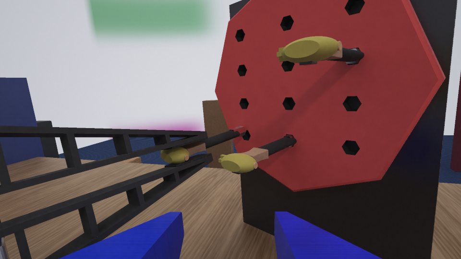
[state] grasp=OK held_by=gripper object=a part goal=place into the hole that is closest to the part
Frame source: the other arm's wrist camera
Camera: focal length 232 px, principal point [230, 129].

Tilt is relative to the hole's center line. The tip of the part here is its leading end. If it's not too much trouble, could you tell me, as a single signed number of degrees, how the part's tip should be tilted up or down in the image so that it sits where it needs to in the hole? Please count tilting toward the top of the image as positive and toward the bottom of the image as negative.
-2°
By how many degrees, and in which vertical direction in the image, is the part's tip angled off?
2° up
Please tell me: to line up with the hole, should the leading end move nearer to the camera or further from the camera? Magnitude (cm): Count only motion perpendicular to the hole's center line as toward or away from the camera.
0.01 cm nearer
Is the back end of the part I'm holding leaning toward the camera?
No.
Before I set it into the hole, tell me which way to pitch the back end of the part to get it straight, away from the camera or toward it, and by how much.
Toward the camera by 2°
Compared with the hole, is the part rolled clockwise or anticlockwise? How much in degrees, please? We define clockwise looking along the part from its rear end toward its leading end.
Hard to tell from this view: probably between 29 degrees clockwise and 1 degree anticlockwise. I'd look again from closer, or from another side.
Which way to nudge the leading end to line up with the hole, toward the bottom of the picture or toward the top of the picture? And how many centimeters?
0.39 cm down
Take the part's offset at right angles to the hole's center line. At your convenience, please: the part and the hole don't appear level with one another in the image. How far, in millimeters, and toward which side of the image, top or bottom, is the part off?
Toward the top, 3.9 mm
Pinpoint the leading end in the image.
[242, 130]
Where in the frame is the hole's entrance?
[245, 135]
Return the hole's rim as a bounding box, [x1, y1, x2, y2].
[241, 129, 250, 140]
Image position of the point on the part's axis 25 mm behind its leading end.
[216, 139]
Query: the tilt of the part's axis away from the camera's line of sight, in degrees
44
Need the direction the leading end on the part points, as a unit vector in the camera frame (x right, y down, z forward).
[0.69, -0.23, 0.68]
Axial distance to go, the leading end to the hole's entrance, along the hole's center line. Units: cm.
0.18 cm
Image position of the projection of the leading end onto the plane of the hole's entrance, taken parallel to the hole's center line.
[244, 130]
